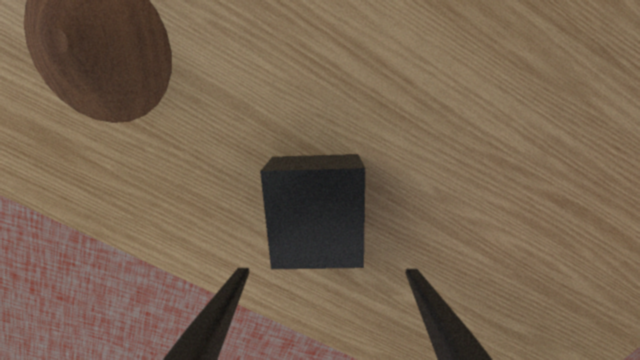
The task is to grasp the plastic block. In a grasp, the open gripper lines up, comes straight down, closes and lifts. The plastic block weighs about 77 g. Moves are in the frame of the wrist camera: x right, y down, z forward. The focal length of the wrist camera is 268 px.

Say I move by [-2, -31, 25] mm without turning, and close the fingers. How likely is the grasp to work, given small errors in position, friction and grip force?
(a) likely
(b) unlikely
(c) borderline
a
